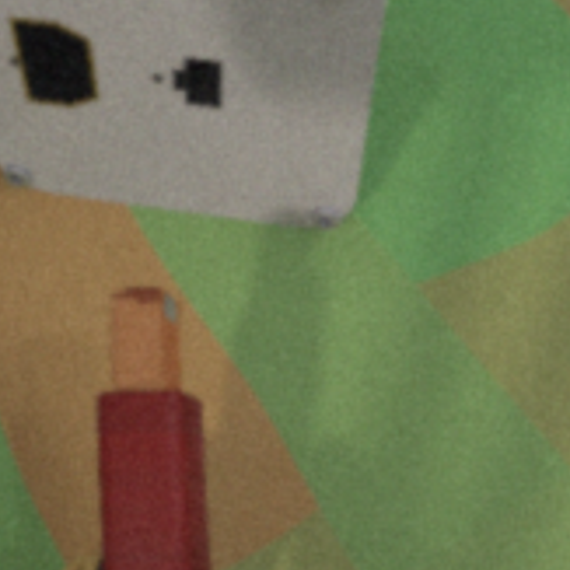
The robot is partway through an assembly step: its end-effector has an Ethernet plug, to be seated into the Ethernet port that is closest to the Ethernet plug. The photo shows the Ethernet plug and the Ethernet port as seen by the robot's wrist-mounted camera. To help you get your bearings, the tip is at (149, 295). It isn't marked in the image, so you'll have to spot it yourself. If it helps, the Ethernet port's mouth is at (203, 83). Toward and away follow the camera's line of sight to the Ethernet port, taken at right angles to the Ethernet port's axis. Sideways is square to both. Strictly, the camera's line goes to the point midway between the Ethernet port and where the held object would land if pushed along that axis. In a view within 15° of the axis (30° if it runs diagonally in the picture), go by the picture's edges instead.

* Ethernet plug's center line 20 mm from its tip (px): (151, 430)
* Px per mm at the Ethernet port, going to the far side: 3.8
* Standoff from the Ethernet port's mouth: 0.0452 m
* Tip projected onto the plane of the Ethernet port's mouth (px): (208, 80)
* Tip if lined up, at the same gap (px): (143, 297)
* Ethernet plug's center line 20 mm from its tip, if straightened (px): (121, 416)
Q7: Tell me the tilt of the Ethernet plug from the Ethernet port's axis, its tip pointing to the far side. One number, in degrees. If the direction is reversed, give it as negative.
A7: -17.3
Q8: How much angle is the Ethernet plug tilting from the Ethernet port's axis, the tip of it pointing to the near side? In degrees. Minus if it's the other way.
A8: 17.3
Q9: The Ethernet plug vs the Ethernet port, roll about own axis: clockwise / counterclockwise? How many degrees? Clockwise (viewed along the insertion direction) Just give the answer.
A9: 7.4 degrees counterclockwise
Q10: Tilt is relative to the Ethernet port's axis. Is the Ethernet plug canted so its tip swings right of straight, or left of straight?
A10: Left
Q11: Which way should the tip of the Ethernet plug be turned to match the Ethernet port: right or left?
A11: Right
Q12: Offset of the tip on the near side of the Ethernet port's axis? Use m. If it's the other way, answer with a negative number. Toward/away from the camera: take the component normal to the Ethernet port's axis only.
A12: 0.0011
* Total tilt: 22.0 degrees
